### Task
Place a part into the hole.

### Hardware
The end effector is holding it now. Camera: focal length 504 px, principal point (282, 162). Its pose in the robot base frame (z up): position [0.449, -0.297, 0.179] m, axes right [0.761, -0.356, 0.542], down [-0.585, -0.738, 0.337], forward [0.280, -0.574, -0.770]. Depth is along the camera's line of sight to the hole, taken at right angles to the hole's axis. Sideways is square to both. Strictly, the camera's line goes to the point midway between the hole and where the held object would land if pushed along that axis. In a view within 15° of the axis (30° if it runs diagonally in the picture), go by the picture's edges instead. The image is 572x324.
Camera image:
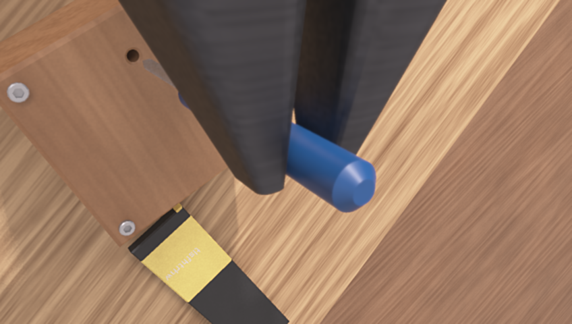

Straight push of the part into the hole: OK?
Yes. It's lined up and straight, so guide it straight in.

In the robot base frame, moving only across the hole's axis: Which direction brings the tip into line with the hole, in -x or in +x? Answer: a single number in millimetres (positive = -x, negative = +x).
0

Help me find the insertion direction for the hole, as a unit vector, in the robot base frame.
[0.00, 0.00, -1.00]

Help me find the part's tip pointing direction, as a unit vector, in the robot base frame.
[0.01, 0.01, -1.00]

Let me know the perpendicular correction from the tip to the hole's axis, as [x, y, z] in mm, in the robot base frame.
[0.0, -0.1, 0.0]

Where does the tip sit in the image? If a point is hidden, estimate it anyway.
(143, 61)

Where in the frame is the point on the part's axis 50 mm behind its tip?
(230, 112)

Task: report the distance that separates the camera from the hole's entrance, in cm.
15.0 cm

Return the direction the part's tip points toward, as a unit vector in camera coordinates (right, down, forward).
[-0.54, -0.35, 0.76]

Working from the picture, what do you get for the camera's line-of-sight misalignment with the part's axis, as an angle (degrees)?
21 degrees

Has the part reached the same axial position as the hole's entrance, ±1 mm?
no

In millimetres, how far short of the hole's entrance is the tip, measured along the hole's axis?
8 mm

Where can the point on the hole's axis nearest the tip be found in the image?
(143, 61)

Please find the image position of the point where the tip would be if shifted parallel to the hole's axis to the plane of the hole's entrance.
(133, 55)
